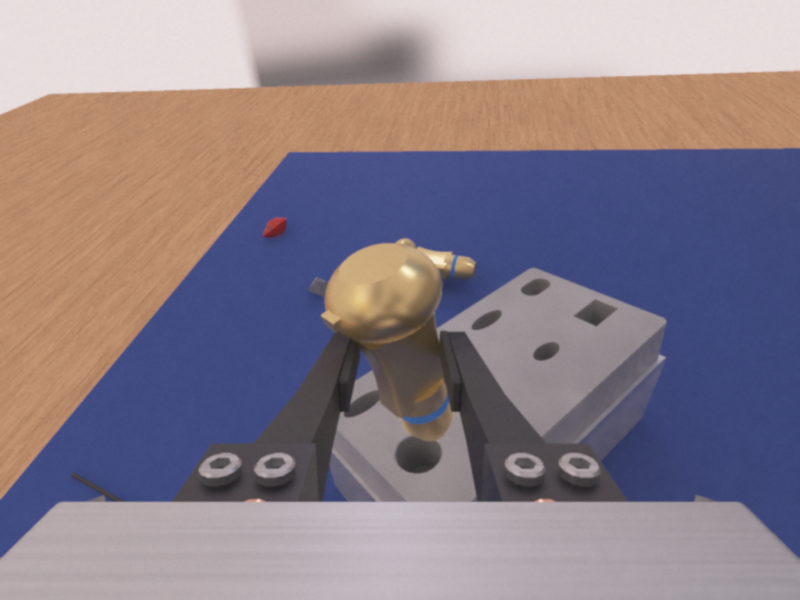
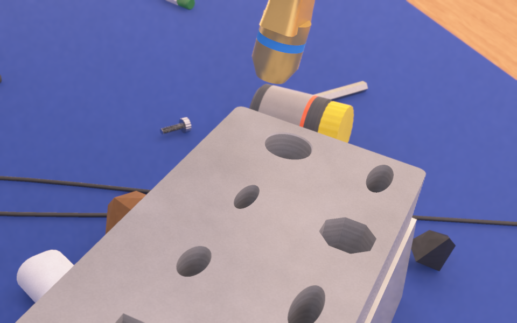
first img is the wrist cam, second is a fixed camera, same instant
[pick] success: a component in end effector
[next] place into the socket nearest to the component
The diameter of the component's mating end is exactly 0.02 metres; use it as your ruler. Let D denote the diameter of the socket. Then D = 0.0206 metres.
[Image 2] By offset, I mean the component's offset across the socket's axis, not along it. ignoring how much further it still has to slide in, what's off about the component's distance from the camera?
it's too far

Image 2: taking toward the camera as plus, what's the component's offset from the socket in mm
-4.6 mm

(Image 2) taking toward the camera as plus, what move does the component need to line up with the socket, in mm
+4.6 mm

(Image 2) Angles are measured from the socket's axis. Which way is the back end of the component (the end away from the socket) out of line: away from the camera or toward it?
Away from the camera

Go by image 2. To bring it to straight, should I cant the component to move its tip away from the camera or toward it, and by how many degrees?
Tip away from the camera, 6°

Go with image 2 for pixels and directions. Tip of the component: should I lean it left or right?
Right.

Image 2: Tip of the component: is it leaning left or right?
Left.

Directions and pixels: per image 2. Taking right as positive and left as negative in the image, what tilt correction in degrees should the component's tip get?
5°

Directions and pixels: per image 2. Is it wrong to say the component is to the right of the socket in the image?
Yes

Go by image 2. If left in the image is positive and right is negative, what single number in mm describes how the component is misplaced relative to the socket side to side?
+13.0 mm

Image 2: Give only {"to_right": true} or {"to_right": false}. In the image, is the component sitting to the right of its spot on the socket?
{"to_right": false}
